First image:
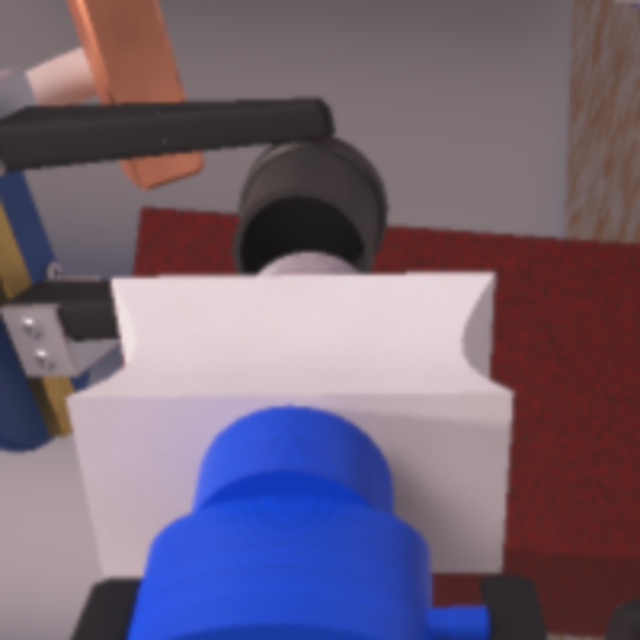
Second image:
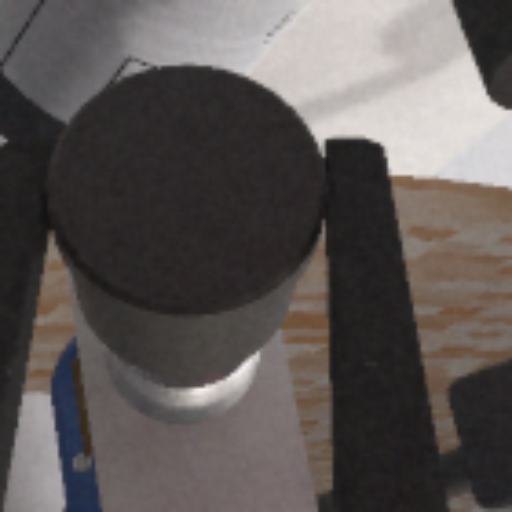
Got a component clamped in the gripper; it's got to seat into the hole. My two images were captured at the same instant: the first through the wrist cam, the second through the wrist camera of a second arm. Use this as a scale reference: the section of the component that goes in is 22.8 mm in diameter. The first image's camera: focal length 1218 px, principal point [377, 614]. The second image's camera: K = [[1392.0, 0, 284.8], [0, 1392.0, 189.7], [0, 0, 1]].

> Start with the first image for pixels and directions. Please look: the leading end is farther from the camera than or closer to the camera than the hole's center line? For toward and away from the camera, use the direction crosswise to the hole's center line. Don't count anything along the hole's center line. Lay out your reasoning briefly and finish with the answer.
The first image: leading end at [312, 313], hole at [302, 257]
The second image: leading end at [184, 311], hole at [185, 271]
Let g be the gap along the axis, d the offset away from the first image's camera, and s the offset to the right in the first image
s ≈ 3.8 mm
In the first image it looks 8.4 mm out along the axis: 0.43 g + 0.9 d - 0.02 s = 8.4
In the second image it looks 0.1 mm across the axis (right is positive): -0.9 d - 0.44 s = 0.1
Solving: g = 23.8 mm, d = -2.0 mm
Answer: Closer
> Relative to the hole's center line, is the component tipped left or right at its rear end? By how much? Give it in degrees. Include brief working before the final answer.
Leading end at [312, 313]
50 mm back along its center line: [296, 482]
If it were straight, that would be at [276, 481]
The difference has a component of 19.2 px right
At about 7.23 px/mm, that's 19.2 / 7.23 = 2.7 mm
Its rear end leans asin(2.7 / 50) = 3° that way, so its leading end points left
Answer: Right, 3°
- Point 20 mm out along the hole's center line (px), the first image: [290, 307]
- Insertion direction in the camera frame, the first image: [0.06, -0.65, 0.76]
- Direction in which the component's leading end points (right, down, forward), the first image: [0.00, -0.65, 0.76]
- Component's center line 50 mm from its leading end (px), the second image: [177, 405]
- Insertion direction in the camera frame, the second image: [0.08, -0.44, -0.89]
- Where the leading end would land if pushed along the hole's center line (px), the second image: [187, 239]
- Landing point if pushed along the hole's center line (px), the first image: [325, 253]
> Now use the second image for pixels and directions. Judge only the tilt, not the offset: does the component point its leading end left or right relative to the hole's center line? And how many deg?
Right, 1°
